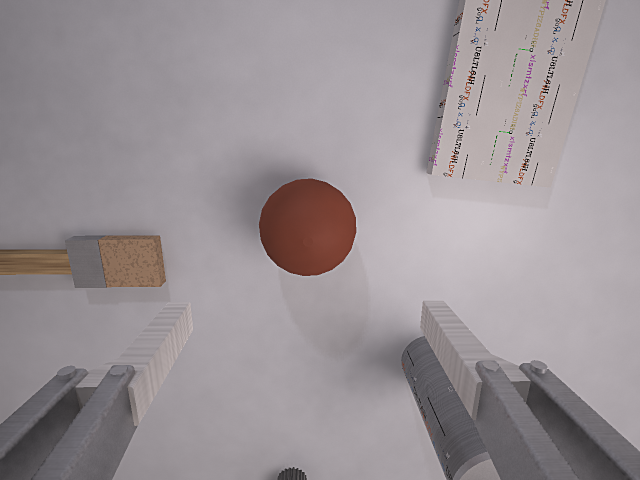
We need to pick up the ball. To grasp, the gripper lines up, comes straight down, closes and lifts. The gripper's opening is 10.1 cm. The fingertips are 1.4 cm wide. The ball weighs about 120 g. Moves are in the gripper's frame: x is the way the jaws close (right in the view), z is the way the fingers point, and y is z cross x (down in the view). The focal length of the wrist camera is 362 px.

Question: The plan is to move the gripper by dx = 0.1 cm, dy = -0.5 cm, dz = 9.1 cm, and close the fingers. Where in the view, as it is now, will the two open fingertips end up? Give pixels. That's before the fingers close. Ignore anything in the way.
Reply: (233, 242) and (382, 242)

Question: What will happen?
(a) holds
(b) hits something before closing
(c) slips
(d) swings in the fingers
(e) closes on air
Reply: c
